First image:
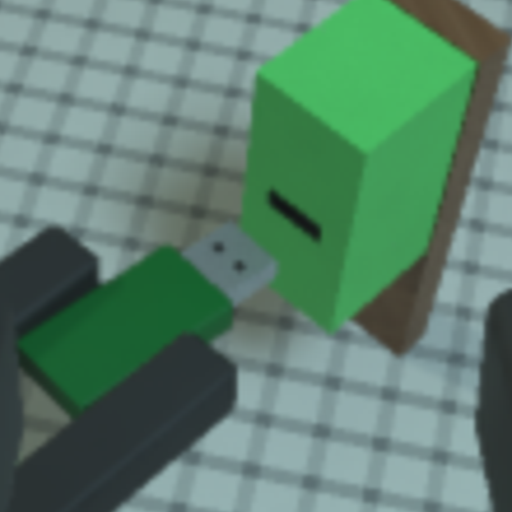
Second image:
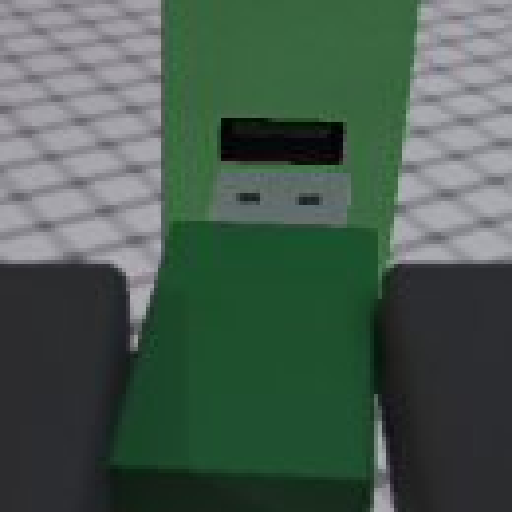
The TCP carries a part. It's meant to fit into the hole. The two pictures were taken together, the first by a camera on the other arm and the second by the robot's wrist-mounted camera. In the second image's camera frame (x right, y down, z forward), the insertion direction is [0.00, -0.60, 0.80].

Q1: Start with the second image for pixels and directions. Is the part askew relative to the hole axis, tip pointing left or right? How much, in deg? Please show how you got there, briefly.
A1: Tip at (283, 191)
30 mm back along its center line: (255, 384)
If it were straight, that would be at (290, 387)
The difference has a component of 34.4 px left
At about 13.65 px/mm, that's 34.4 / 13.65 = 2.5 mm
Its back end leans asin(2.5 / 30) = 5° that way, so its tip points right
Answer: Right, 5 degrees

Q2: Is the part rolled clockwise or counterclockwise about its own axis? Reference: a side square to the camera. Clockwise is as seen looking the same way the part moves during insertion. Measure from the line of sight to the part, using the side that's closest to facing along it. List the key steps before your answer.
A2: Across its tip, its midline runs from (218, 188) to (348, 193)
Square to the camera, that would run from (218, 182) to (347, 200)
So it's rolled about 6° counterclockwise
Answer: Counterclockwise
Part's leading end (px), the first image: (253, 248)
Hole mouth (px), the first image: (294, 215)
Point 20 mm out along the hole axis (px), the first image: (214, 280)
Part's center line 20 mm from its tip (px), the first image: (164, 309)
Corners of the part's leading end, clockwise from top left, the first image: (230, 219), (278, 261), (276, 277), (229, 236)
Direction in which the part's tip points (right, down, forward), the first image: [0.74, -0.55, 0.38]
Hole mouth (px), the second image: (281, 142)
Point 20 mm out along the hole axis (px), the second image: (284, 245)
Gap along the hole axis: 10.4 mm
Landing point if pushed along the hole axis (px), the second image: (281, 140)
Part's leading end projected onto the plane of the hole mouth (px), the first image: (294, 215)

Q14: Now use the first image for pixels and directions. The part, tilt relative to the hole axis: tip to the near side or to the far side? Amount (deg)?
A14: Near side, 2 degrees
